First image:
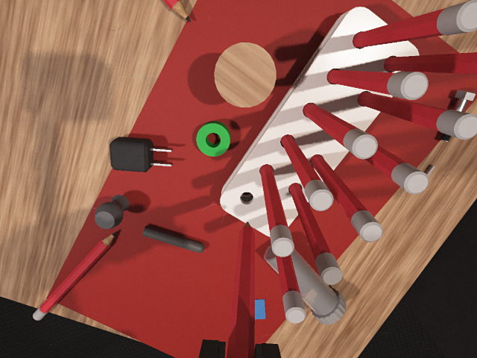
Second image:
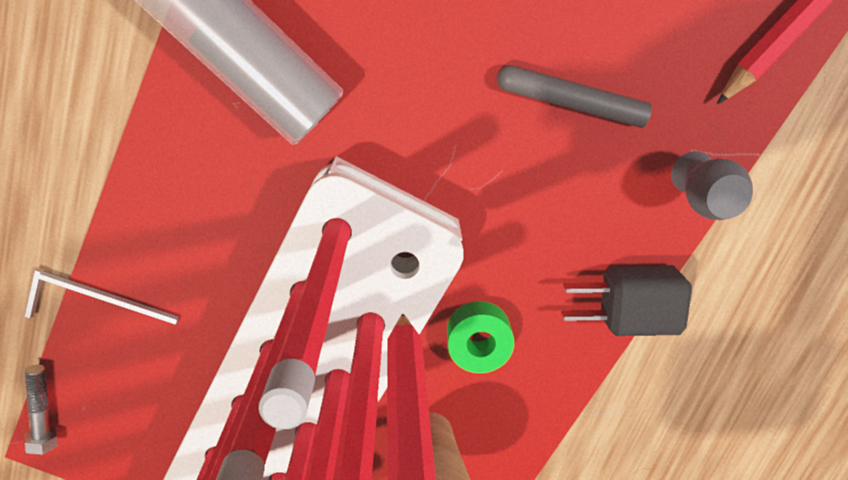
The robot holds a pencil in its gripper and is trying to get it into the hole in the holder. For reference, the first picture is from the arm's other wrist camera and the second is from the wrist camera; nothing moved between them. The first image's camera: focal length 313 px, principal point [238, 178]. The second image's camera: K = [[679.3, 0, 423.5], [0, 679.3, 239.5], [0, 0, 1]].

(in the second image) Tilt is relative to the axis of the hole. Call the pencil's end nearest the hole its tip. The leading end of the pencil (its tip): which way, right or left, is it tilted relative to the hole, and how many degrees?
Left, 2.1°
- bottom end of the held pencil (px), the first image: [247, 222]
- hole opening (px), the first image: [246, 198]
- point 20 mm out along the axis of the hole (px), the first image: [247, 208]
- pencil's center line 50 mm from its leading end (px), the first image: [245, 264]
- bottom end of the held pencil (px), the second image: [402, 314]
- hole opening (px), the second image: [405, 265]
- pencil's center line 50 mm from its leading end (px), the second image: [407, 407]
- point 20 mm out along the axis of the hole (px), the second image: [404, 287]
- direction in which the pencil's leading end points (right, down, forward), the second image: [-0.05, -0.36, 0.93]
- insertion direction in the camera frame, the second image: [-0.02, -0.35, 0.94]
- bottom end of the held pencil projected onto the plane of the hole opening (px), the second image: [404, 264]
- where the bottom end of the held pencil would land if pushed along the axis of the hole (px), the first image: [247, 198]
